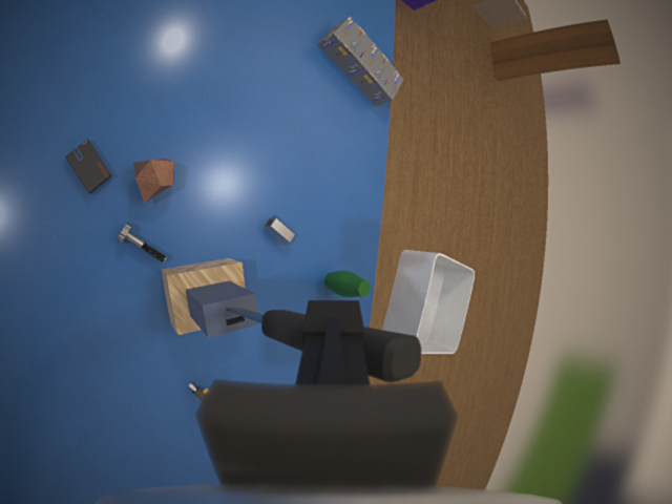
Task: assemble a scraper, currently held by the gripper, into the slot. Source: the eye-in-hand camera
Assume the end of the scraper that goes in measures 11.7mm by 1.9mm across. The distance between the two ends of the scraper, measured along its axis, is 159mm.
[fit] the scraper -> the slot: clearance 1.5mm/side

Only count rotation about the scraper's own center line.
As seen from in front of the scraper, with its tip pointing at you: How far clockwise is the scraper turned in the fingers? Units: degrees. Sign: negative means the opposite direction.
-13
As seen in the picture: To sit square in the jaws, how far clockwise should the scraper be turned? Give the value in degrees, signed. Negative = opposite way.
-13
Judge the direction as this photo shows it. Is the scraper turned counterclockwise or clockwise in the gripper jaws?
clockwise
